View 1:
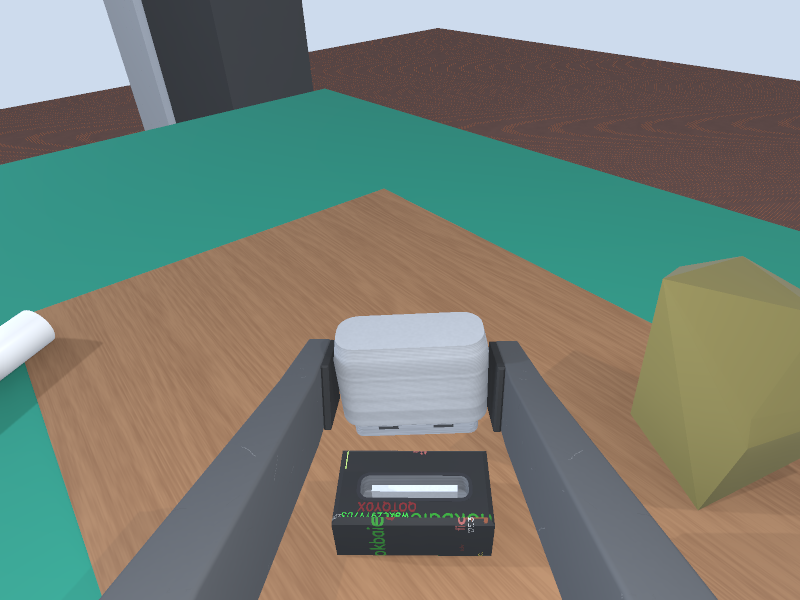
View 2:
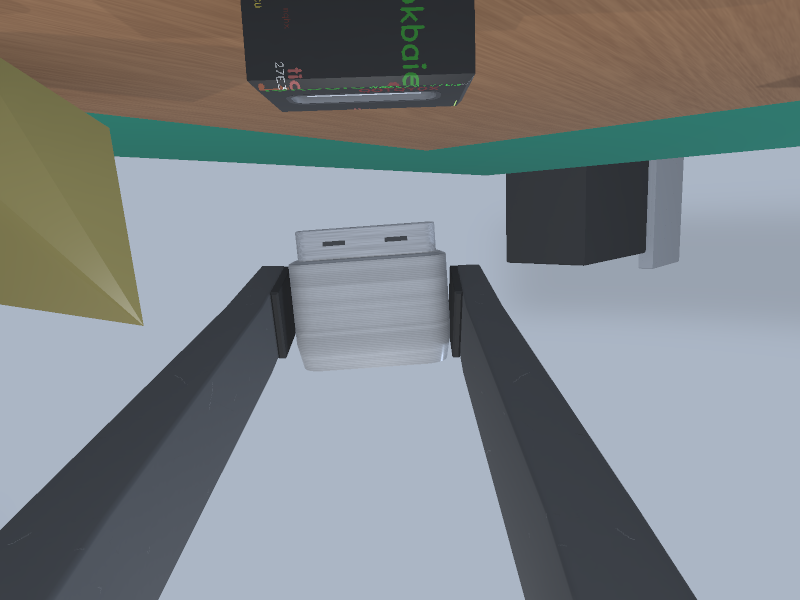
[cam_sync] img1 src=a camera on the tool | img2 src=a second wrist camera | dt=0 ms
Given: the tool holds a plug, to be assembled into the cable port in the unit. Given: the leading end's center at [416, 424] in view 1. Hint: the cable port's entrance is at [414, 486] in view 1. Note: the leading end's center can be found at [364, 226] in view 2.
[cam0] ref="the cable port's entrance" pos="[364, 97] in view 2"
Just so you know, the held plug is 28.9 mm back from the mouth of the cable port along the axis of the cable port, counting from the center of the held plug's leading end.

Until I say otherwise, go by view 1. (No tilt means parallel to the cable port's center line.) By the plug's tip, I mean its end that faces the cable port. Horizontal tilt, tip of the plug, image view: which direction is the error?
Right
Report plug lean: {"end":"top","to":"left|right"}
{"end":"top","to":"left"}
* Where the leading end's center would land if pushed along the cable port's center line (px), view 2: [358, 97]
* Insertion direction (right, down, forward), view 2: [-0.04, -0.99, -0.16]
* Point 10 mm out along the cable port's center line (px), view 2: [366, 143]
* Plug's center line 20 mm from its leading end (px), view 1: [412, 369]
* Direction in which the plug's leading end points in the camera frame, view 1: [0.06, 0.81, 0.58]
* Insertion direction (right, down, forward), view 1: [0.02, 0.81, 0.58]
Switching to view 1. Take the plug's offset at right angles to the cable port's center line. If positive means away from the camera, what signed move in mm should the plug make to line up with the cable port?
+0.8 mm
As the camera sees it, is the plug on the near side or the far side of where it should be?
the near side
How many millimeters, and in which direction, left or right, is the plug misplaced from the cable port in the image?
1.2 mm, right
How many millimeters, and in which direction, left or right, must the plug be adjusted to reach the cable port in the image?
1.2 mm, left
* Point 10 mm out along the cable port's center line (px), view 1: [413, 465]
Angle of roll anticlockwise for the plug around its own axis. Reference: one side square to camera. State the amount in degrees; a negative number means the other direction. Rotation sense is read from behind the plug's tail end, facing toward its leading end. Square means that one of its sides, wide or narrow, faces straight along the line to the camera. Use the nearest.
-4
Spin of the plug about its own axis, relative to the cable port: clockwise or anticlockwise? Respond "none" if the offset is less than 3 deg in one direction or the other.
none
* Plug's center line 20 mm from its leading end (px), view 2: [372, 309]
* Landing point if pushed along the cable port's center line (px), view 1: [418, 488]
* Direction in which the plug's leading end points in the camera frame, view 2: [-0.07, -0.98, -0.16]
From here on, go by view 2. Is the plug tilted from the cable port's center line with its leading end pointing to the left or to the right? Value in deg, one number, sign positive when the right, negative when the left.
-2
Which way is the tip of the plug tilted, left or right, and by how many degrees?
Left, 2 degrees
